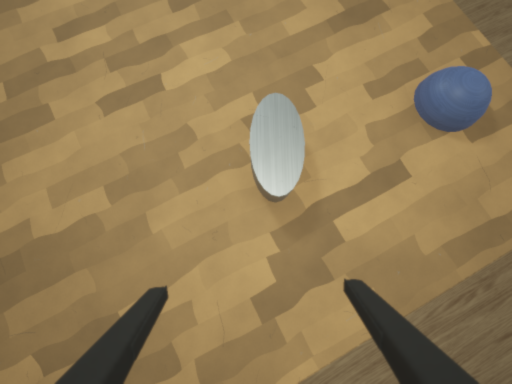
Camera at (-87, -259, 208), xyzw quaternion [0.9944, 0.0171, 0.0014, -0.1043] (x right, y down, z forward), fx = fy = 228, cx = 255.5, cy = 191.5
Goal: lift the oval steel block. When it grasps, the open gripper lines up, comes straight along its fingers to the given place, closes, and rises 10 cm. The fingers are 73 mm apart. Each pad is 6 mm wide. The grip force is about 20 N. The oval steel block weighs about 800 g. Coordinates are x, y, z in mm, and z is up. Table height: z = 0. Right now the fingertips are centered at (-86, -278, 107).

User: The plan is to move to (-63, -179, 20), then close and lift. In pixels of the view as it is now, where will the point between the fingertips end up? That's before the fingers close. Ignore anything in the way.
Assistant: (285, 148)

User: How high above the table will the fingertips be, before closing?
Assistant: 20 mm

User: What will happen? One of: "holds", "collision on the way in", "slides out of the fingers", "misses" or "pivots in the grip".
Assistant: holds
